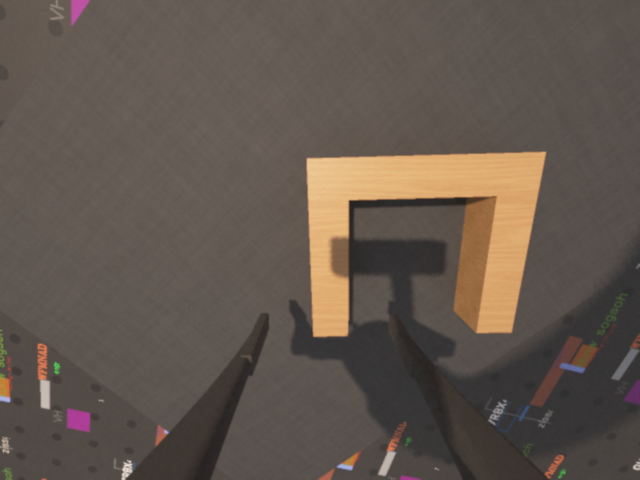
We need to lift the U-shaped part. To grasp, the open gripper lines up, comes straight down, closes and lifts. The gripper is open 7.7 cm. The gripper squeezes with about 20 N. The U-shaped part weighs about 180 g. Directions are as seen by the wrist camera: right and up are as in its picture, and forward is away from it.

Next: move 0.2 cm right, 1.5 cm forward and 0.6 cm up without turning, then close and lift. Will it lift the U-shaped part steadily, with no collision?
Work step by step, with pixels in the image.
Open fingertips: (276, 305) and (385, 307)
Their height above the table: 3.7 cm
Way in: clear.
Between the pads: nothing. They close 0.6 cm short of it.
Answer: No.

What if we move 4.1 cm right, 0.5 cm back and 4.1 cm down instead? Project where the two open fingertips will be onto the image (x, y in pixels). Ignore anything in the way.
(332, 389) and (455, 390)

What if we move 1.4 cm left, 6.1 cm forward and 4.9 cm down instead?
(268, 351) and (353, 353)

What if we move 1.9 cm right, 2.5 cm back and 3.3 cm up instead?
(293, 275) and (435, 277)

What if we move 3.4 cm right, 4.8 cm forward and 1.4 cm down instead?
(321, 318) and (411, 319)
